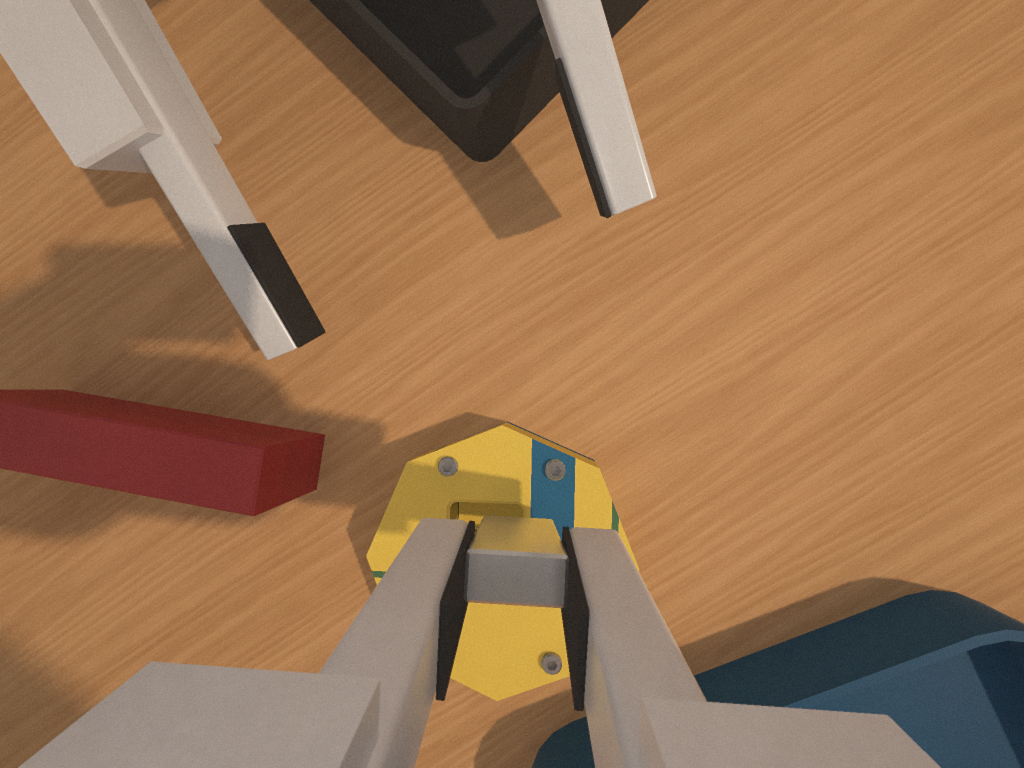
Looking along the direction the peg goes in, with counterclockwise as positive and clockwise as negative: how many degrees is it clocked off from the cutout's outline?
-2°
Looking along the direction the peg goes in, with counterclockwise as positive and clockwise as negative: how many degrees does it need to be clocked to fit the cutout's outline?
2°
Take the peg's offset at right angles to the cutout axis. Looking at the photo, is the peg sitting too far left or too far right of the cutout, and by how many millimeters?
Too far right, 8 mm
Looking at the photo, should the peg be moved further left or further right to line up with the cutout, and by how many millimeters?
Further left, 8 mm
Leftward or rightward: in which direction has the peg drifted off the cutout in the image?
Rightward
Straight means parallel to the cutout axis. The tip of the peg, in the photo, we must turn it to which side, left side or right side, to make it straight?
right
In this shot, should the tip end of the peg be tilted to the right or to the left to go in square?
It should be tilted to the right.
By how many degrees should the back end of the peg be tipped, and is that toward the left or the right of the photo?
2°, toward the left.
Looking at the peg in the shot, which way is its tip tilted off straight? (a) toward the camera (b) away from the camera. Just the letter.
b
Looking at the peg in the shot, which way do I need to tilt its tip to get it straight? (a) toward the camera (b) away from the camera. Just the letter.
a
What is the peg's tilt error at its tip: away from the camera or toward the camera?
The tip is off by 7° away from the camera.
